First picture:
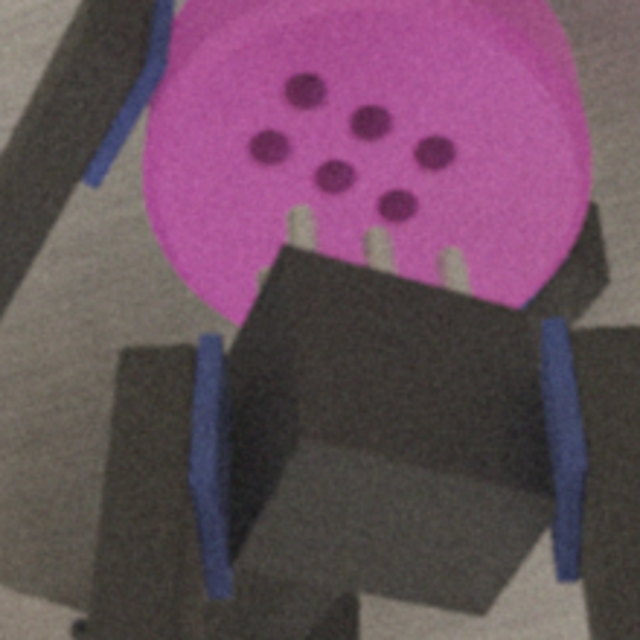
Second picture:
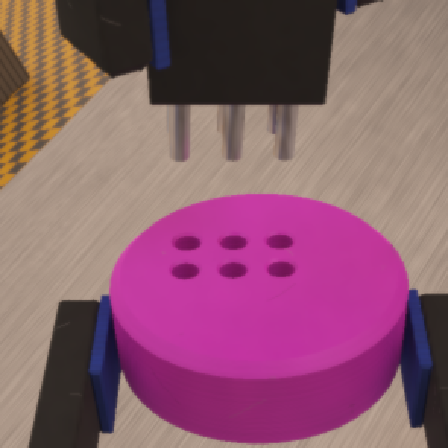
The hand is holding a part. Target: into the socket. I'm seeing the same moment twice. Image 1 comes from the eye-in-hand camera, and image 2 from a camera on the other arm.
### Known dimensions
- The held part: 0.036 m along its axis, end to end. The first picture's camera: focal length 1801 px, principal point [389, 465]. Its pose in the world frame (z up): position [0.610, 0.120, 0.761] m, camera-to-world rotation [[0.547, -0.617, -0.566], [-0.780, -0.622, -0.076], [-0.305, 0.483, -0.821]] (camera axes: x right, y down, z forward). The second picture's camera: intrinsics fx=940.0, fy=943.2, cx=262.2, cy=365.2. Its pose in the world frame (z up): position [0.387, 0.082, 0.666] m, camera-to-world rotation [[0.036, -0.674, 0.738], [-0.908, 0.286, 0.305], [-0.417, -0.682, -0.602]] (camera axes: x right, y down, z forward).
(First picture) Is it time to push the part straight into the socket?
Not yet. Tilt the part's rear end 4° to the left and 2° toward the viewer, pivoting on its leading end. Twist it 6° clockwise, as seen from its rear end. Then slide it straight in.

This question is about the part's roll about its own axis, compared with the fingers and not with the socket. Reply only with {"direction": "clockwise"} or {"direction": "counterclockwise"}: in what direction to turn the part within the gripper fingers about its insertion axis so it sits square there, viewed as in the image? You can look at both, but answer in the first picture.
{"direction": "counterclockwise"}

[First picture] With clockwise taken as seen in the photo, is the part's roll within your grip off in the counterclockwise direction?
No

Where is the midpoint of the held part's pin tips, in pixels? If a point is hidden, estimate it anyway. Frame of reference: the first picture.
[360, 268]

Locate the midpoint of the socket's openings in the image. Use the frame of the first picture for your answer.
[353, 153]

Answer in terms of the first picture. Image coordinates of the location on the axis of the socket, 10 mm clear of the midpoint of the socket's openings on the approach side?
[355, 207]

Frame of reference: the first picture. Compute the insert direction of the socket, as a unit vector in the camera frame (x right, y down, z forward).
[-0.04, -0.69, 0.72]

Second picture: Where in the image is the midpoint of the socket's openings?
[233, 254]

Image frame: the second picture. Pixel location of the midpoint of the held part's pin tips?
[229, 142]

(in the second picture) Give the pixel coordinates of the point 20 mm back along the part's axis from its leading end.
[235, 15]

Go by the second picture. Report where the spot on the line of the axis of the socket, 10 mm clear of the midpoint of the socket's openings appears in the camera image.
[231, 203]

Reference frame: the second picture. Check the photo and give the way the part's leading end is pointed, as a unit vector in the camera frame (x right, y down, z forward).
[-0.06, 0.74, 0.67]

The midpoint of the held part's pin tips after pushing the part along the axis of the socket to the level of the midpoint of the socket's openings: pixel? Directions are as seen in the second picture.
[233, 252]

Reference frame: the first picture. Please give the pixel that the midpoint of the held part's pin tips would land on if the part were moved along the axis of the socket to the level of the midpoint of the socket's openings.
[355, 150]

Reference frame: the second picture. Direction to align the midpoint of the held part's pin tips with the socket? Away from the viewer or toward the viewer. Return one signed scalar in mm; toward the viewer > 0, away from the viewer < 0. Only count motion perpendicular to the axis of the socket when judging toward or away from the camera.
0.4
